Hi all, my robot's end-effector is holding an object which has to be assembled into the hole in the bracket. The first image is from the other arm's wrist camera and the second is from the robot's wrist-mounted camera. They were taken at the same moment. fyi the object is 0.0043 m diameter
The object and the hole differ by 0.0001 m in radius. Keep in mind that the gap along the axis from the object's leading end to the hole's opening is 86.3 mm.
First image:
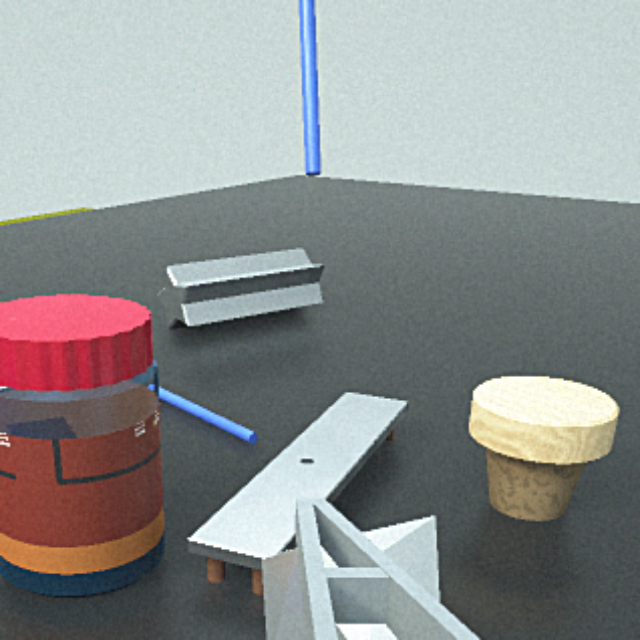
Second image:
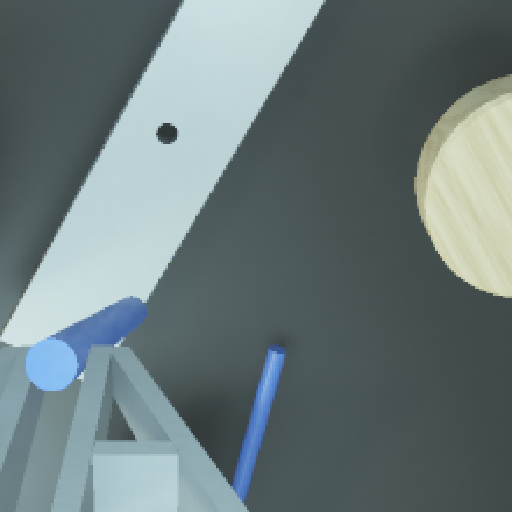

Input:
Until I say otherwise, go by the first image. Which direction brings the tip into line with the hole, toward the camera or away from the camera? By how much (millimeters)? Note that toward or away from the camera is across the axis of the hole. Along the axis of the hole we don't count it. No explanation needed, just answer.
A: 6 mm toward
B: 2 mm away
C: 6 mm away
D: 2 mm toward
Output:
B
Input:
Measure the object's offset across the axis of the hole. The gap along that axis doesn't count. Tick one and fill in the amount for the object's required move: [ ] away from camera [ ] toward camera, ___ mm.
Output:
Away from camera, 2 mm
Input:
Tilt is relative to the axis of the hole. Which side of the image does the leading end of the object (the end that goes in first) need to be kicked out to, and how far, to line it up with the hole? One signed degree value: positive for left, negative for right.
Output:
5°
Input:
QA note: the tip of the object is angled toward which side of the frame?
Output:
Right
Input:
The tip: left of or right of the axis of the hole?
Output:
Left
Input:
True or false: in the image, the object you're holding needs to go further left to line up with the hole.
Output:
False
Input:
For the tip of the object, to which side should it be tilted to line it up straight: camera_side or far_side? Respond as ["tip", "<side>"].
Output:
["tip", "far_side"]
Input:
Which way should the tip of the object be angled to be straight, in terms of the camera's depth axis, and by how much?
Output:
Away from the camera, 20°
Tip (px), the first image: (313, 173)
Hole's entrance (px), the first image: (307, 461)
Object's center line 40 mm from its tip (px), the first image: (307, 18)
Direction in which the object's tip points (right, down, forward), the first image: [0.05, 0.99, 0.10]
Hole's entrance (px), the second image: (167, 133)
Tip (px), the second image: (131, 311)
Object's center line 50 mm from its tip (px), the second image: (82, 344)
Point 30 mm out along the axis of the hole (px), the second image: (161, 177)
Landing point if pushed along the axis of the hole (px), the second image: (156, 142)
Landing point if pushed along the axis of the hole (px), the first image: (301, 463)
